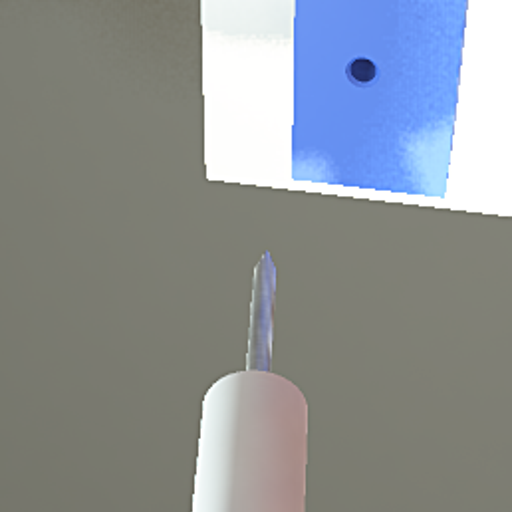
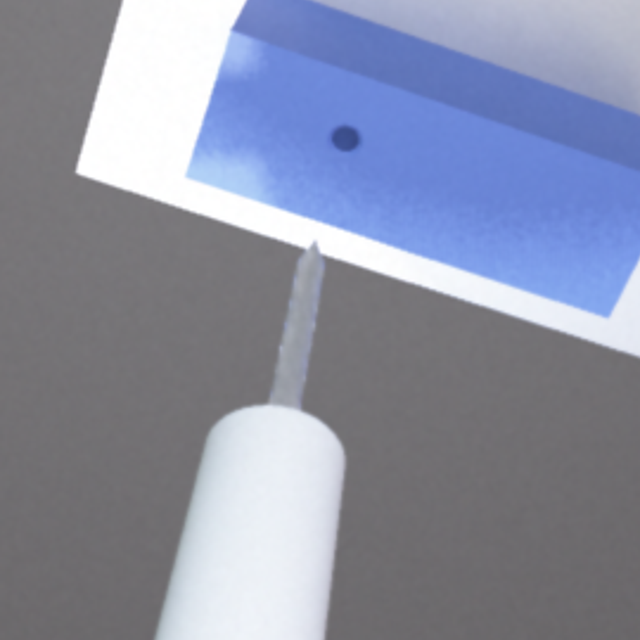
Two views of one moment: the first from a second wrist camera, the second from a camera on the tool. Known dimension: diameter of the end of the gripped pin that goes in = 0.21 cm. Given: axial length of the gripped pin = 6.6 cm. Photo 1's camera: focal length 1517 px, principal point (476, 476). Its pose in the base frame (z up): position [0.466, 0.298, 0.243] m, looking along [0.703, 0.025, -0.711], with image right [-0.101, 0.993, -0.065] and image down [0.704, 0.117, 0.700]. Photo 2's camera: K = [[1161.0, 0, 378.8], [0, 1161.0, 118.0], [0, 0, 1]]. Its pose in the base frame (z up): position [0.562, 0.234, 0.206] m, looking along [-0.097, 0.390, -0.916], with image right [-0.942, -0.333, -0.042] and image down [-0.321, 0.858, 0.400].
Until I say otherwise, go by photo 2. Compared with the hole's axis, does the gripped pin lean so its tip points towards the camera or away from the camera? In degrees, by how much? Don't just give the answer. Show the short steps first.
If it were straight, the gripped pin would be seen about 30° from end-on
It's seen about 37° from end-on
Its rear end leans 37 - 30 = 7° away from the camera, so its tip points towards the camera
=> towards, 7°
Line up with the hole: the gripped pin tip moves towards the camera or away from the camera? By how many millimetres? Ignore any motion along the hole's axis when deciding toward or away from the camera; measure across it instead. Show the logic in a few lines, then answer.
Photo 2: tip at (315, 240), hole at (345, 141)
Photo 1: tip at (266, 252), hole at (362, 72)
Let g be the gap along the axis, d the offset away from photo 2's camera, and s the offset to the right in photo 2
s ≈ -1.1 mm
In photo 2 it looks 8.0 mm out along the axis: 0.42 g + 0.91 d + 0.01 s = 8.0
In photo 1 it looks 18.3 mm out along the axis: 0.51 g - 0.27 d - 0.82 s = 18.3
Solving: g = 31.2 mm, d = -5.6 mm
=> away, 5.6 mm
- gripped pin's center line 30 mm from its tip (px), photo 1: (251, 471)
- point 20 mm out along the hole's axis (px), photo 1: (339, 175)
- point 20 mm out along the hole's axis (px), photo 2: (329, 235)
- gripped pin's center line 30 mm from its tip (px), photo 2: (255, 558)
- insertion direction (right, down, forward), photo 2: [0.04, -0.40, 0.92]
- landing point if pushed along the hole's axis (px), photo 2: (343, 90)
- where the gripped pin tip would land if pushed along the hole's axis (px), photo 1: (312, 83)
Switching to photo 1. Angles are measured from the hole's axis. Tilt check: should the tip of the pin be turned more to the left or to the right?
right
